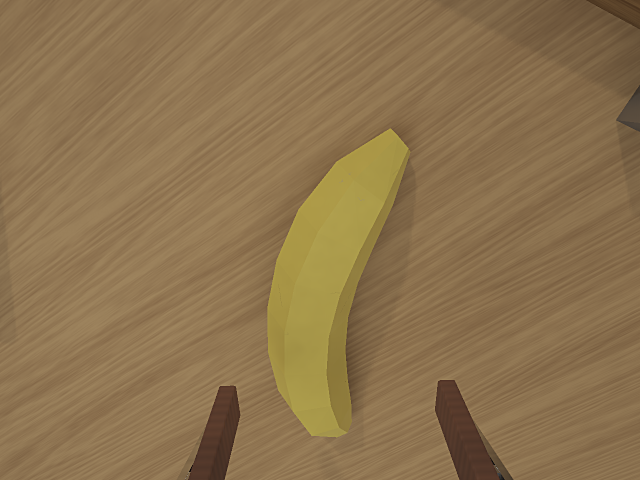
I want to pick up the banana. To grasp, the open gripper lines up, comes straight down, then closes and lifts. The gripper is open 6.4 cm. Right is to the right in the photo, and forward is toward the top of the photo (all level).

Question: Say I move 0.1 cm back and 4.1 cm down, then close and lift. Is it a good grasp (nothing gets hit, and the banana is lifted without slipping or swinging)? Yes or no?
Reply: Yes

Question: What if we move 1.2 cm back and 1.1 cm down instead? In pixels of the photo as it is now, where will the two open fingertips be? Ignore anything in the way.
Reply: [247, 403] and [423, 398]

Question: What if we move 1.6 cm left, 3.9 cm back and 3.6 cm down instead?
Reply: [225, 404] and [366, 400]

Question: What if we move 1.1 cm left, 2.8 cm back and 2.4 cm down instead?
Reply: [230, 406] and [385, 402]
